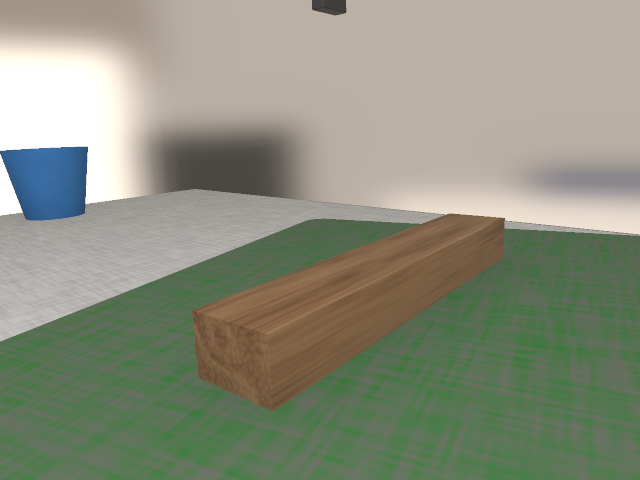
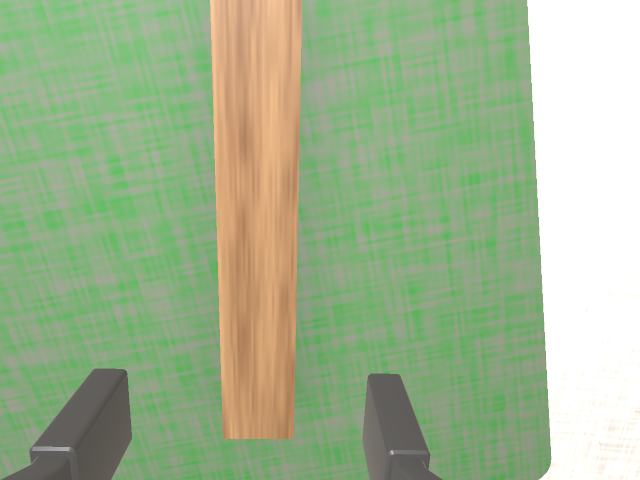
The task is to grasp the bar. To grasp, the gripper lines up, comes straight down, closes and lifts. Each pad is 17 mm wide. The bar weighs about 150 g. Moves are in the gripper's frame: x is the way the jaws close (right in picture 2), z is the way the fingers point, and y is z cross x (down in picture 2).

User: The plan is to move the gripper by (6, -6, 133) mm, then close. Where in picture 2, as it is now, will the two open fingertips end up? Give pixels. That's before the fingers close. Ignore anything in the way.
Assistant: (233, 236) and (343, 240)

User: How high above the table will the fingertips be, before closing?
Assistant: 17 mm

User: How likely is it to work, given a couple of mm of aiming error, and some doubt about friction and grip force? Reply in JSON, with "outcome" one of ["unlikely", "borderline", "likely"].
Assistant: {"outcome": "unlikely"}
